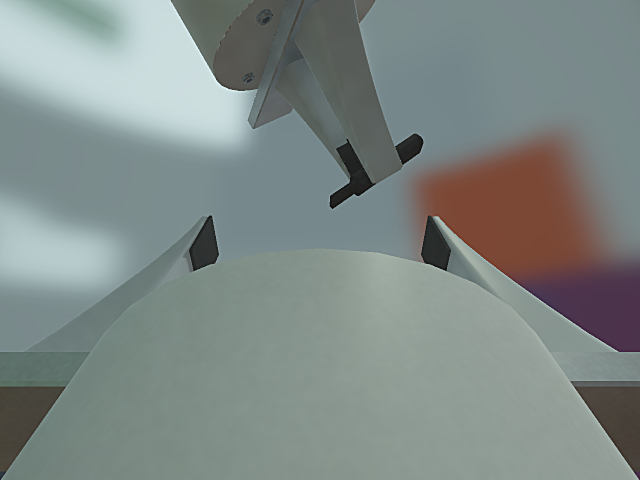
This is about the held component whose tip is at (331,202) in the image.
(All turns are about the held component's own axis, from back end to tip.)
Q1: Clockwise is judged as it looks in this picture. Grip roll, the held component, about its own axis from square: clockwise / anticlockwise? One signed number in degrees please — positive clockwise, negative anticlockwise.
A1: -31
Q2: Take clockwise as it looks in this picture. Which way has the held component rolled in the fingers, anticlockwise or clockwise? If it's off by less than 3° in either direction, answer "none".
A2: Anticlockwise
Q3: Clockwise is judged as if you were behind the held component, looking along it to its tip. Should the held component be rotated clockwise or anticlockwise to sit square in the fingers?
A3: Anticlockwise
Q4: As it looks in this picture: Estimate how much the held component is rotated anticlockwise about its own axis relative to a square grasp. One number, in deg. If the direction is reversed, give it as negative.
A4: 31
